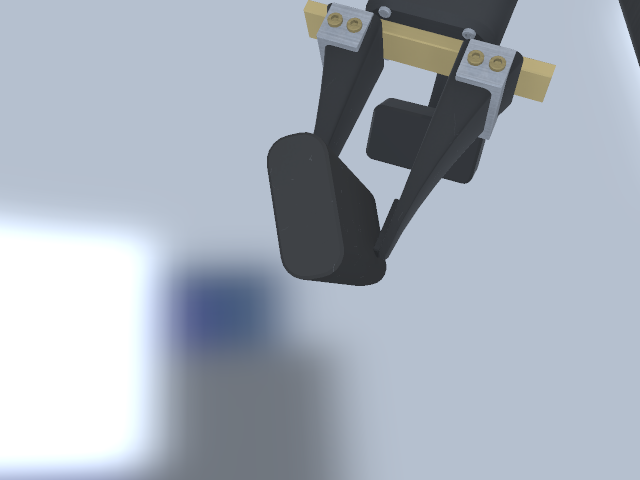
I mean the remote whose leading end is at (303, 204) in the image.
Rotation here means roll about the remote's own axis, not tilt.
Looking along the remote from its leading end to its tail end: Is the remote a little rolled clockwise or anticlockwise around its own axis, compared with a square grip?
Anticlockwise

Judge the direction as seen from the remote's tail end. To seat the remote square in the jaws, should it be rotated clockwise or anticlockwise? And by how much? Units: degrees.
30 degrees anticlockwise
